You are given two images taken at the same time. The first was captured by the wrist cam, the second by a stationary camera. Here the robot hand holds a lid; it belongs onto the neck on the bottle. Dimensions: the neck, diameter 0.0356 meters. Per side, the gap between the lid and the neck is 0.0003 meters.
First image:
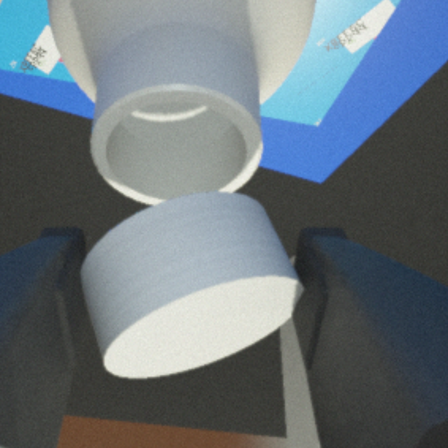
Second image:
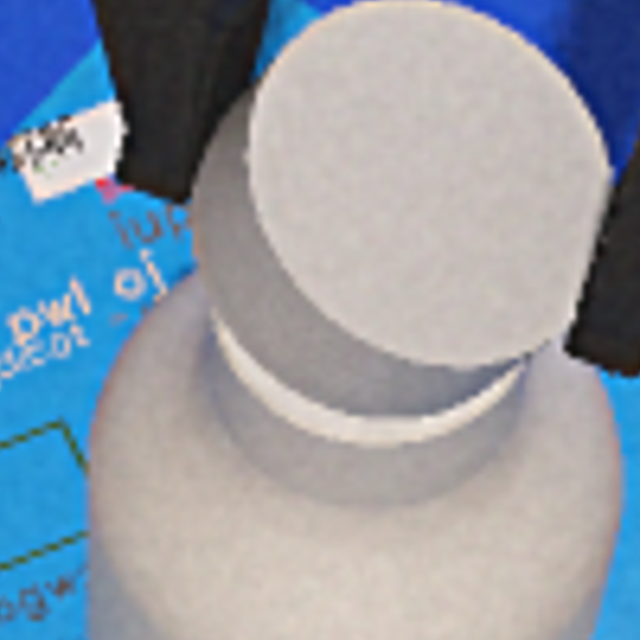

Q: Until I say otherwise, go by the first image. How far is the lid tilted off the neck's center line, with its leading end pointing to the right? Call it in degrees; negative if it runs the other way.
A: -20.2
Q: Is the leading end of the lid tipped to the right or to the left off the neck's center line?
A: Left
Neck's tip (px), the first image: [175, 157]
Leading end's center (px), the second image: [368, 239]
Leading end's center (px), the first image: [174, 257]
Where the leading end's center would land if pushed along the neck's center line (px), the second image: [357, 335]
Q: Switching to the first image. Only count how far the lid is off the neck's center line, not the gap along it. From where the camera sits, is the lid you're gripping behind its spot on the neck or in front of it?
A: Behind
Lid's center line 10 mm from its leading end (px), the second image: [404, 205]
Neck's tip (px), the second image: [374, 295]
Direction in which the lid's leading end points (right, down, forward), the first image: [-0.31, -0.87, 0.38]
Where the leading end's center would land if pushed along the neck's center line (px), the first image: [177, 174]
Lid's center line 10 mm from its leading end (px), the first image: [191, 299]
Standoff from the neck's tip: 21 mm
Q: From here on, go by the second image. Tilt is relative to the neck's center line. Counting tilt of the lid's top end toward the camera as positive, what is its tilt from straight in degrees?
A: 6.2°
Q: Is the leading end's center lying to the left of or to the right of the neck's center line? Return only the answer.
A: Left
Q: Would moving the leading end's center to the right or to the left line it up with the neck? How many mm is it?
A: 1 mm right
